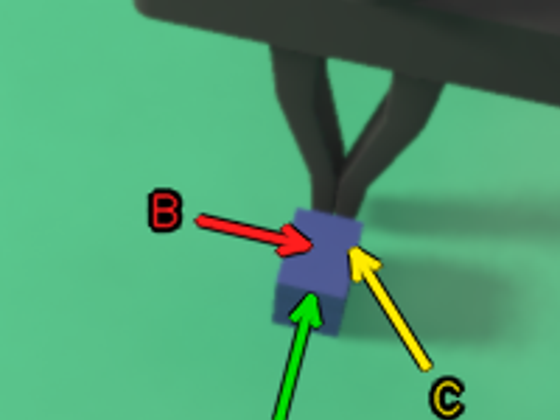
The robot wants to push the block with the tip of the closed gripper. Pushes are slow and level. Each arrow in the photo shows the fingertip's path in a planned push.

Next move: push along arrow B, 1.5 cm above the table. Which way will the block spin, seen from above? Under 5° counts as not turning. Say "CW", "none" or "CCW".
CW

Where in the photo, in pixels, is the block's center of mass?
(317, 273)

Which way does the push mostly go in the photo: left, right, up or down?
right

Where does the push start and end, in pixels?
From (200, 220) to (305, 245)
